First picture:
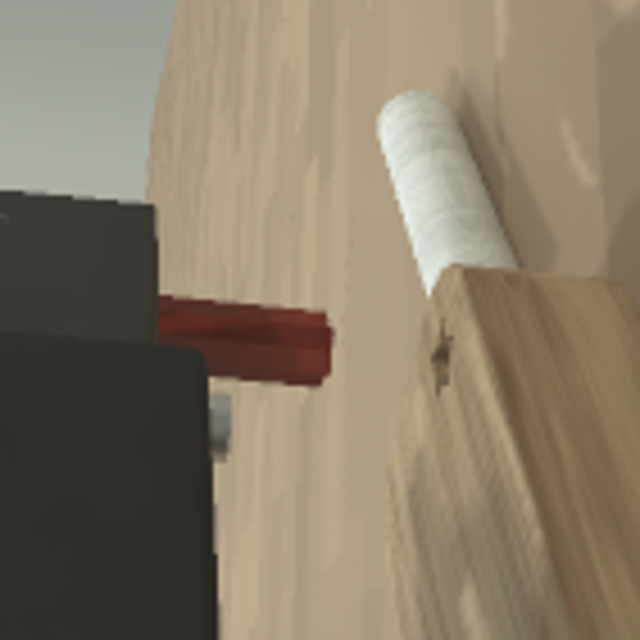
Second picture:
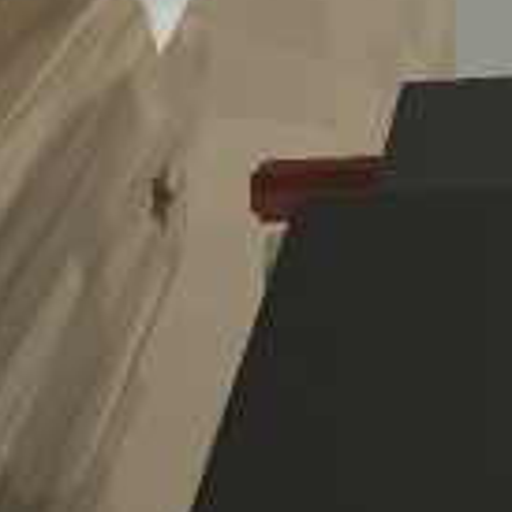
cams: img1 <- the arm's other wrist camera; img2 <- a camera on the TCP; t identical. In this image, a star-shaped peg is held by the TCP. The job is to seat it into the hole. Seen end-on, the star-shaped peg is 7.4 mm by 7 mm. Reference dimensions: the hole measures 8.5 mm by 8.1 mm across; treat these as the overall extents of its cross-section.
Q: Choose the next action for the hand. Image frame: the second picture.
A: It's lined up and straight, so guide it straight in.
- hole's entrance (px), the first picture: [441, 361]
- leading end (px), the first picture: [328, 350]
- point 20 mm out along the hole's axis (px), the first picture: [239, 341]
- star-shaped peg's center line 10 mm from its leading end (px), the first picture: [226, 340]
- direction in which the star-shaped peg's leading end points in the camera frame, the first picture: [0.99, 0.11, 0.06]
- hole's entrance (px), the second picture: [161, 197]
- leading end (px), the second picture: [255, 192]
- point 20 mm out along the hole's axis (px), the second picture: [330, 189]
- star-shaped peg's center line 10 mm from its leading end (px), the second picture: [340, 188]
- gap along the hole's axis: 11 mm
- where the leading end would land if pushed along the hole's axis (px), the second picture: [160, 197]
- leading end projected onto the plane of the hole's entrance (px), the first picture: [441, 361]
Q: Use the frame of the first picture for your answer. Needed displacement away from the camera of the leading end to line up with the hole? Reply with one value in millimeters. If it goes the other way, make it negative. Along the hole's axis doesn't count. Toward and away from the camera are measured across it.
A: 0
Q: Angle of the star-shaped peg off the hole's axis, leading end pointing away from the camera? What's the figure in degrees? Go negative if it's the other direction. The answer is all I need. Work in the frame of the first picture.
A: 0
